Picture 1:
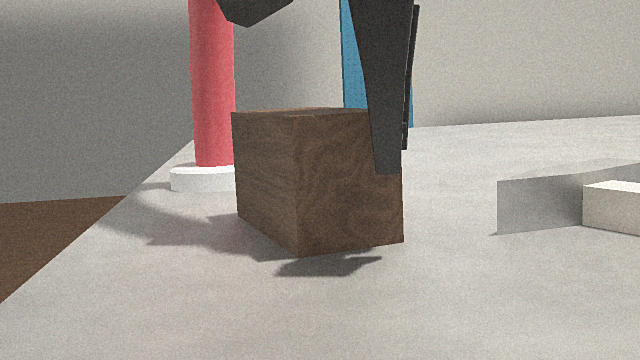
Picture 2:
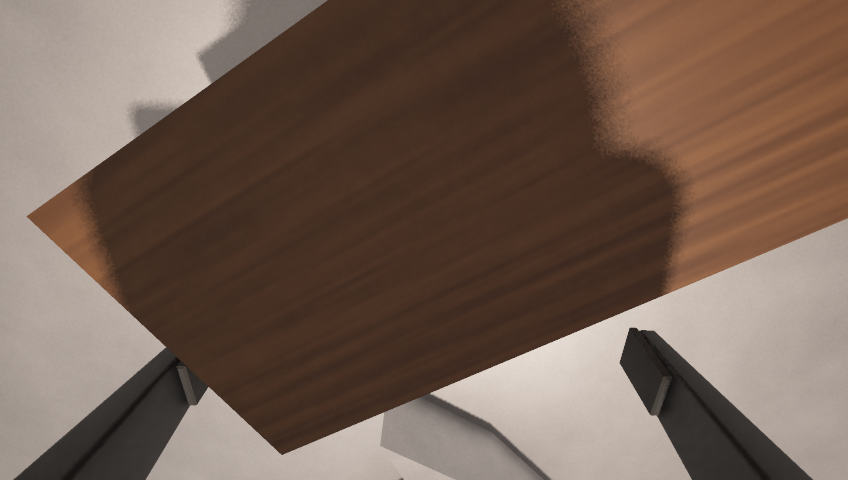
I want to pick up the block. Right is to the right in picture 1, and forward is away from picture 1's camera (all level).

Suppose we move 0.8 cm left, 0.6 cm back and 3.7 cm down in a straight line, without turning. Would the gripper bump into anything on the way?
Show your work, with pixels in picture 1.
Path of the gripper's tip: [393, 159] to [383, 222]
Height above the table: 4.3 cm to 0.6 cm
Nothing is in the way.
Answer: No
